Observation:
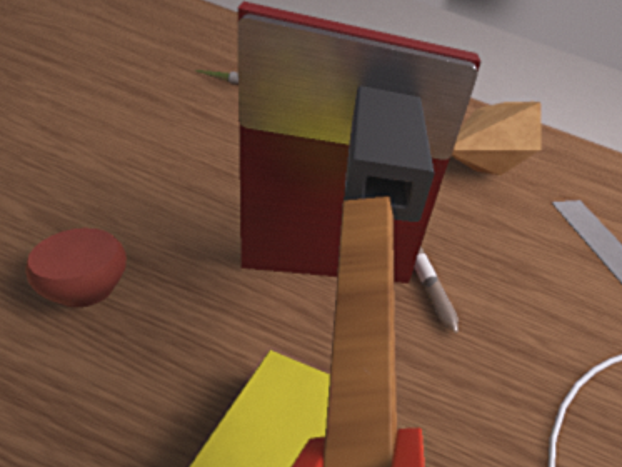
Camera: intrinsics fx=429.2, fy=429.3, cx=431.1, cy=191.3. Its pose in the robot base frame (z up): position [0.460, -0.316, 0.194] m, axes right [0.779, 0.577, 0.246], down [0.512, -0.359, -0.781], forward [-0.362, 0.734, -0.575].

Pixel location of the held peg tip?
(368, 208)

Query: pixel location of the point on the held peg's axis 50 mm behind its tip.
(364, 368)

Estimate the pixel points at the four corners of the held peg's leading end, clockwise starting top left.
(342, 201), (388, 196), (392, 216), (348, 220)

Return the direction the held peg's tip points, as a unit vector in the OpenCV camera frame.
[-0.08, -0.75, 0.66]

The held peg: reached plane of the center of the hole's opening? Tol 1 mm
no

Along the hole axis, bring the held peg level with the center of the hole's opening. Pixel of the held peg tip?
(368, 199)

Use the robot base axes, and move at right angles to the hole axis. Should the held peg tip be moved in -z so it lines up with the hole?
no

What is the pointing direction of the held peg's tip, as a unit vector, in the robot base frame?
[-0.68, 0.71, 0.19]

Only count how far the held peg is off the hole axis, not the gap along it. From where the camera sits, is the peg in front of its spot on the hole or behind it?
behind

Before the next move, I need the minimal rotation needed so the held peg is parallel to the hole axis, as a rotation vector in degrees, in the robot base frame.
[-8, -7, -2]

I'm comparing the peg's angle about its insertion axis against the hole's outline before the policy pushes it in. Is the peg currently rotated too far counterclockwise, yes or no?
Yes.

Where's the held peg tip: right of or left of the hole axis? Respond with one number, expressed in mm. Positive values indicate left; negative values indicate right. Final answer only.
6.1

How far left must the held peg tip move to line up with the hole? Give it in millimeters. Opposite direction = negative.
-6.1

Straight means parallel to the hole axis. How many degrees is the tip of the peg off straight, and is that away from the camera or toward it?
11°, toward the camera

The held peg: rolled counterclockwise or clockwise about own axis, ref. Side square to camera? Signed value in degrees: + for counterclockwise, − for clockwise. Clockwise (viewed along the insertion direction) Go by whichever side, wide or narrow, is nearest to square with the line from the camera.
10
